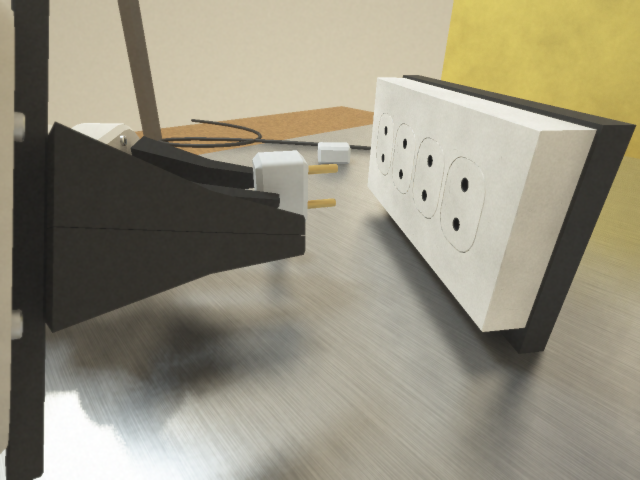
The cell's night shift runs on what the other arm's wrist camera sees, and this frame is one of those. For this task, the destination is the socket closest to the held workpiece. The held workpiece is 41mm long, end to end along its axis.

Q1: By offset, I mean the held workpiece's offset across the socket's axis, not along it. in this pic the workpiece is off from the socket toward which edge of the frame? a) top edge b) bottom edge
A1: b
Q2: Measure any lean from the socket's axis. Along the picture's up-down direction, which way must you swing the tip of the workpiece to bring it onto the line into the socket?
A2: Downward
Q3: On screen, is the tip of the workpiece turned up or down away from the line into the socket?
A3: up
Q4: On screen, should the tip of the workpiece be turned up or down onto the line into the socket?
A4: down
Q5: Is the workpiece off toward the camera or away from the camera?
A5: away from the camera
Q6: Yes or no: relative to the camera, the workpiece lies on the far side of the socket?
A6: Yes
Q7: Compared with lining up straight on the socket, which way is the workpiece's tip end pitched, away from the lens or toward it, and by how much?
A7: Away from the lens, 5°
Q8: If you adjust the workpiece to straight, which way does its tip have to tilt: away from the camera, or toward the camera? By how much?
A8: Toward the camera, 5 degrees
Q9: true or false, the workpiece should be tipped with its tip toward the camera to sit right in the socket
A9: true
